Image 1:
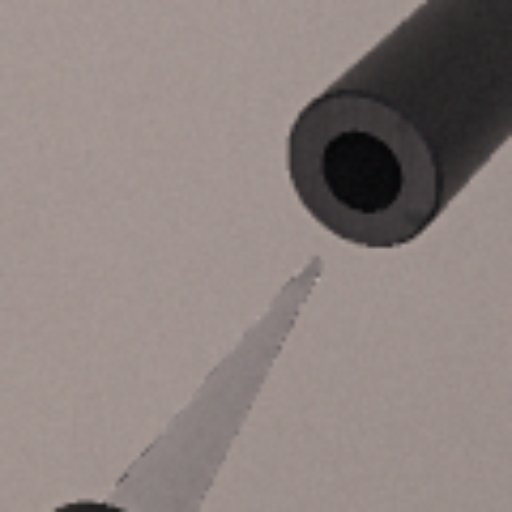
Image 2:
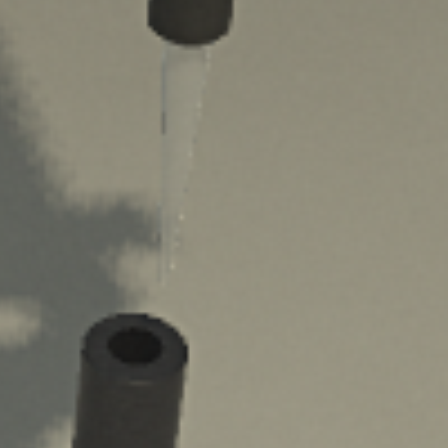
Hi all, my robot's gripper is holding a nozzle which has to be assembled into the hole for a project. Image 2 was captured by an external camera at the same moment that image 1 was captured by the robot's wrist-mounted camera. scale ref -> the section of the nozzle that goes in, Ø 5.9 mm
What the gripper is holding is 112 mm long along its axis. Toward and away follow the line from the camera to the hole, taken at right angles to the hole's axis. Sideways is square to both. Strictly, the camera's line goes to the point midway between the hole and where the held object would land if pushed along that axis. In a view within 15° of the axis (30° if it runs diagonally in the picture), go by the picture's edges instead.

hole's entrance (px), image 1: [361, 172]
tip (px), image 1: [315, 263]
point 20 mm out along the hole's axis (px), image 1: [239, 292]
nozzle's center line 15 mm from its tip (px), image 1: [242, 372]
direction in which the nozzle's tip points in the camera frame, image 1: [0.35, -0.55, 0.76]
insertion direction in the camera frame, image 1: [0.45, -0.50, 0.74]
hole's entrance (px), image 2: [135, 346]
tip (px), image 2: [163, 281]
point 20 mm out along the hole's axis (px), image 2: [149, 222]
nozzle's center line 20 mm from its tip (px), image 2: [177, 142]
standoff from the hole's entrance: 9 mm
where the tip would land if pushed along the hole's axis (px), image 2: [157, 339]
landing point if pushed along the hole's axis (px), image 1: [368, 208]
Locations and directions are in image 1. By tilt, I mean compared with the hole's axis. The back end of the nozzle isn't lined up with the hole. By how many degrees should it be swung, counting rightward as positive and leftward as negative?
-6.0°
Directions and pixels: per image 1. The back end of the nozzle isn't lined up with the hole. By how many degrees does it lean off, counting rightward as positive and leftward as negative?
+6.0°
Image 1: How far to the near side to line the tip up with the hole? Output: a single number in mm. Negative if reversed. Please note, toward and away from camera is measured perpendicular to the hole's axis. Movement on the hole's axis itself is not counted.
+2
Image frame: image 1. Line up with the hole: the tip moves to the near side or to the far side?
near side
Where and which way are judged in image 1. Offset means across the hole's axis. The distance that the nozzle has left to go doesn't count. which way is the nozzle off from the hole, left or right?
right
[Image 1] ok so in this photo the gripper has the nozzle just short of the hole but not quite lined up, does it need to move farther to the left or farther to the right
farther to the left
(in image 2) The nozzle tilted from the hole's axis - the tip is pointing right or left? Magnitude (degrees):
1.0 degrees right
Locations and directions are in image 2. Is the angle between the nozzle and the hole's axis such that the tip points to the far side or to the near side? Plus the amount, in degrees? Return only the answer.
6.5 degrees to the near side
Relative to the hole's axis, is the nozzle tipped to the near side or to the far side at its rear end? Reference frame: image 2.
far side
